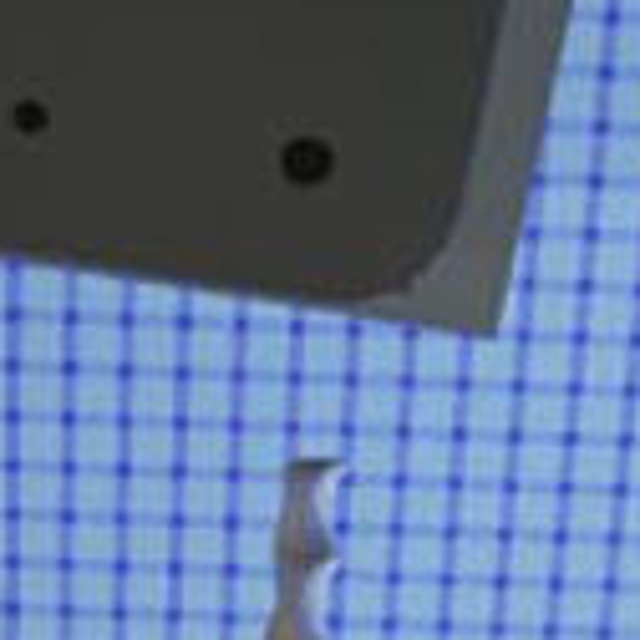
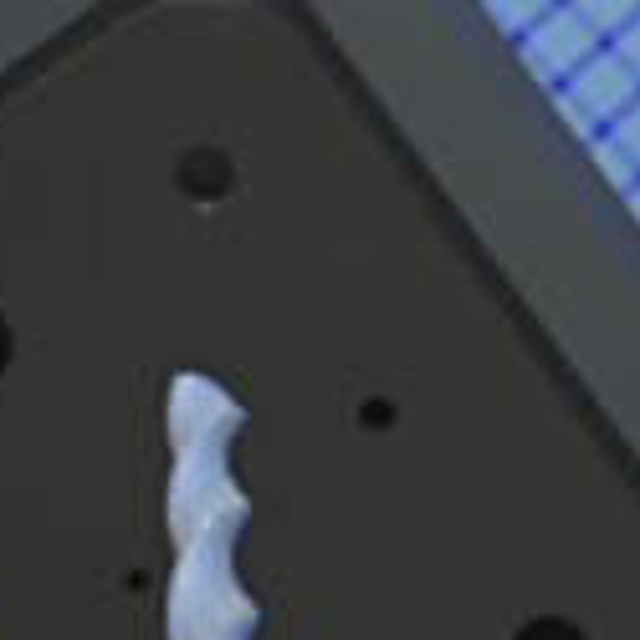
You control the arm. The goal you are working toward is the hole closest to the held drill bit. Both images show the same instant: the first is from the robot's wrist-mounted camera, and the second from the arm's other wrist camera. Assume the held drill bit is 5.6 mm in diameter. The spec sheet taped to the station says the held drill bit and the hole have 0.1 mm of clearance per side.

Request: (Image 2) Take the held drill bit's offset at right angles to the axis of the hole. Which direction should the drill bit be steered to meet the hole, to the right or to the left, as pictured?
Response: It should be steered to the left.
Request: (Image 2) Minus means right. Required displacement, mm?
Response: 2 mm
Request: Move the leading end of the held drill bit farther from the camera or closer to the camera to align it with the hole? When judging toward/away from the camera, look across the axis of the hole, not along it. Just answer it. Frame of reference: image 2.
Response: Farther
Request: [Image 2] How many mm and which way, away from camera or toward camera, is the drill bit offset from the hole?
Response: 3 mm toward the camera.
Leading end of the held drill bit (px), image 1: (313, 469)
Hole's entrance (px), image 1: (306, 162)
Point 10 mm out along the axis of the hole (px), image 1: (306, 198)
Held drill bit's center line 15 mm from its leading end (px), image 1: (305, 568)
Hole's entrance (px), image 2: (204, 177)
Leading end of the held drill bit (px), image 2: (206, 400)
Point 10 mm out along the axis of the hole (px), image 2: (200, 211)
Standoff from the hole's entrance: 60 mm
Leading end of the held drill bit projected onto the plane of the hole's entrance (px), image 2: (228, 152)
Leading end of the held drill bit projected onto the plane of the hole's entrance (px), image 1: (307, 193)
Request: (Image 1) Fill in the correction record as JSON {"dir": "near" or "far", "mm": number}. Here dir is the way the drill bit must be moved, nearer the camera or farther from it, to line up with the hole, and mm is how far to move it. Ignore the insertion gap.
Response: {"dir": "near", "mm": 4}
